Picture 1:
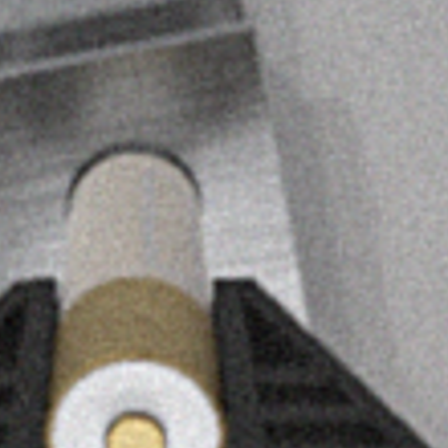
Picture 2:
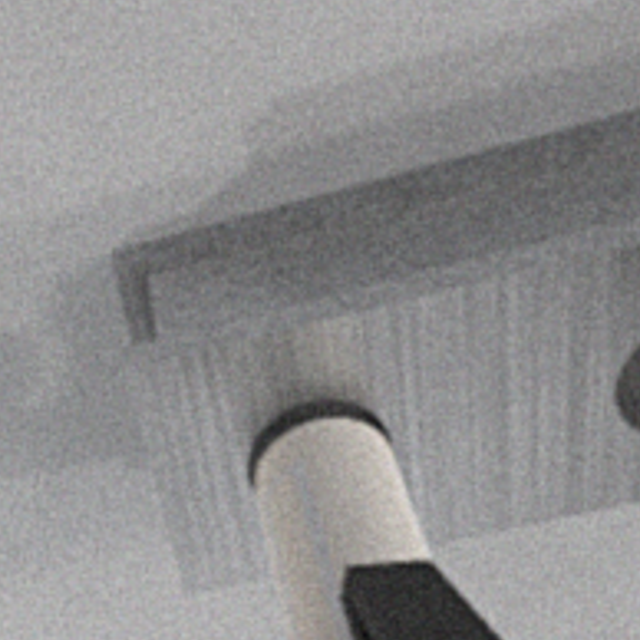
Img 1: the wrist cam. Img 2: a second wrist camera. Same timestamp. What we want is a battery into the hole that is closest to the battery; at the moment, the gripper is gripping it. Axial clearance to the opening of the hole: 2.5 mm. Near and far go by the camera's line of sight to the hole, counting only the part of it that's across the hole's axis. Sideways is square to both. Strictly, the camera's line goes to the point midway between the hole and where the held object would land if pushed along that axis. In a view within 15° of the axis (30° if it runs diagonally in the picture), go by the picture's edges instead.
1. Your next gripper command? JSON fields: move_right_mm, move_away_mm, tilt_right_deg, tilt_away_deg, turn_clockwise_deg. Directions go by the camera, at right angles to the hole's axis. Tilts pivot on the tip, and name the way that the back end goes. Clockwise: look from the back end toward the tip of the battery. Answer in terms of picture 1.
{"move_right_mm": -0.1, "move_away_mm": 0.0, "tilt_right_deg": 0, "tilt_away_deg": 0, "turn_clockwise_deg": 0}
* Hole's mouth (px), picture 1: x=134, y=206
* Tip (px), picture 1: x=135, y=214
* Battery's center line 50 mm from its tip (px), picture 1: x=135, y=437
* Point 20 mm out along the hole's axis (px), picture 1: x=134, y=275
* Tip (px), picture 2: x=323, y=473
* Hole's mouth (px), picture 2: x=318, y=459
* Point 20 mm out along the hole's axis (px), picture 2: x=354, y=584
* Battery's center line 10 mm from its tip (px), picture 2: x=340, y=533
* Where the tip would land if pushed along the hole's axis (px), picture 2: x=318, y=458
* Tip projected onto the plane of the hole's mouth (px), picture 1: x=135, y=206
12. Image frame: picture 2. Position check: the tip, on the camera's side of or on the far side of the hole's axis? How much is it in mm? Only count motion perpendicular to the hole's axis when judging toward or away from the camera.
Camera's side, 0.1 mm
